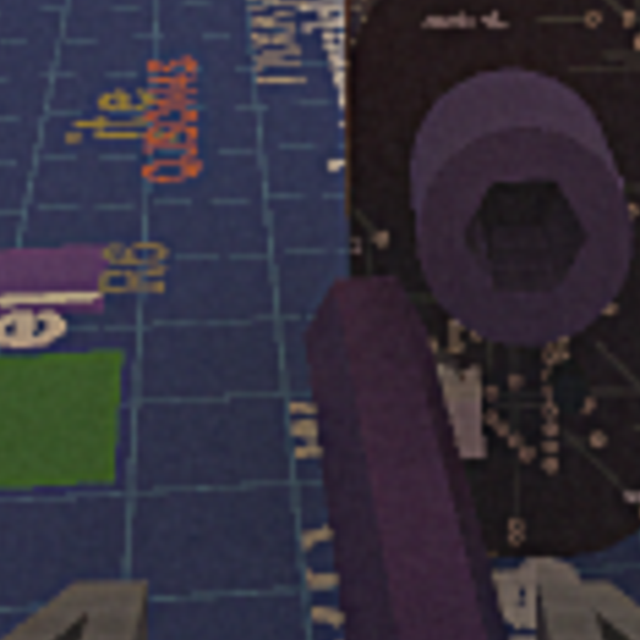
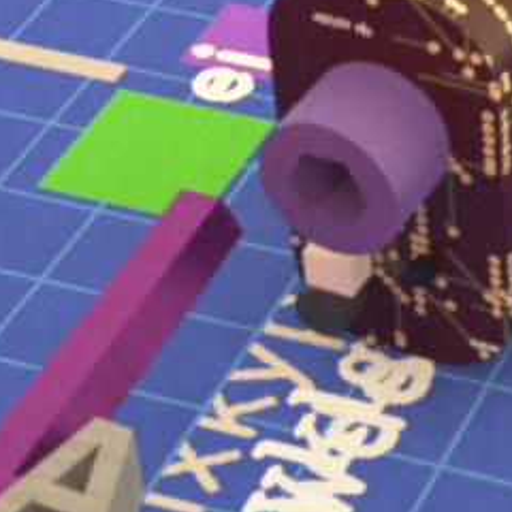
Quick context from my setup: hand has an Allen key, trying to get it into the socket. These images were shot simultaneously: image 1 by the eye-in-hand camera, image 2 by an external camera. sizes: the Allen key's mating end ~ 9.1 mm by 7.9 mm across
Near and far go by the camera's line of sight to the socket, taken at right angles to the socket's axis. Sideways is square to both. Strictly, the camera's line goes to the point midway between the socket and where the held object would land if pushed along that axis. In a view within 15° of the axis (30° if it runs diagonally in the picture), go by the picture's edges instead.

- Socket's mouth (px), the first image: [525, 236]
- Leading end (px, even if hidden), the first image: [364, 327]
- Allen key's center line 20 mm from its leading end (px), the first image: [397, 491]
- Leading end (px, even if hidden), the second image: [207, 219]
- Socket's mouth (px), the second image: [327, 190]
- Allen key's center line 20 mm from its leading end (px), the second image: [119, 335]
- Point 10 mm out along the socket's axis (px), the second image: [279, 245]
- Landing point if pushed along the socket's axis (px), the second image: [229, 195]
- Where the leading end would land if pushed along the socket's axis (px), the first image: [363, 296]
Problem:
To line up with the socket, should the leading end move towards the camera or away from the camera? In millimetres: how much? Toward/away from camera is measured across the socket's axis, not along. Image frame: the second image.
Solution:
11.0 mm towards
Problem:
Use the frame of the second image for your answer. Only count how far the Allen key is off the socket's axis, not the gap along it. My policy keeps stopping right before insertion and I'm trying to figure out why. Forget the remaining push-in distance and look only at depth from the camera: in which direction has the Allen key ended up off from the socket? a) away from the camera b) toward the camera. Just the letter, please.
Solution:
a
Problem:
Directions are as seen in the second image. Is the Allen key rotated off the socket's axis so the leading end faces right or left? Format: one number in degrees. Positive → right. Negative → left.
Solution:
-4.3
